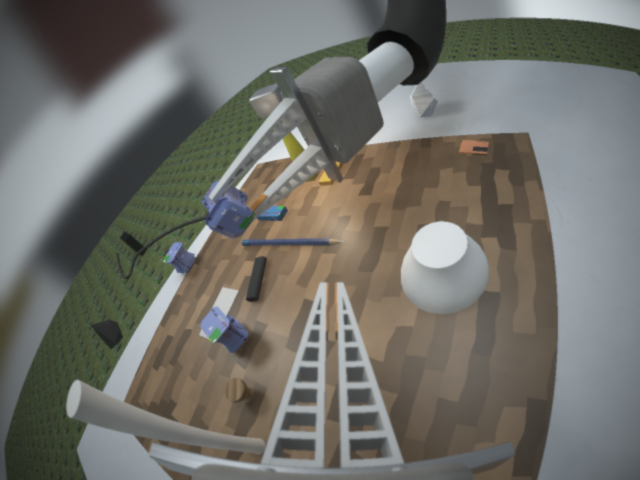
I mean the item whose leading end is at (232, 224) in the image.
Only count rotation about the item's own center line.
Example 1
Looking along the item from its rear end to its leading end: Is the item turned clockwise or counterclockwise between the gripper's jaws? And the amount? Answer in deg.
clockwise, 19 degrees
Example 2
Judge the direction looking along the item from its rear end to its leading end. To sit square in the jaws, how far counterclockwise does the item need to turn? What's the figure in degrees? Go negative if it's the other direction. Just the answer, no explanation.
19
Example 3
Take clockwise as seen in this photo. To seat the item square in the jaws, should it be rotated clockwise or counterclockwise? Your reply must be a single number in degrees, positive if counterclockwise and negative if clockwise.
-19
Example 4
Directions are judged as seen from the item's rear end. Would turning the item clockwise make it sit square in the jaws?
no
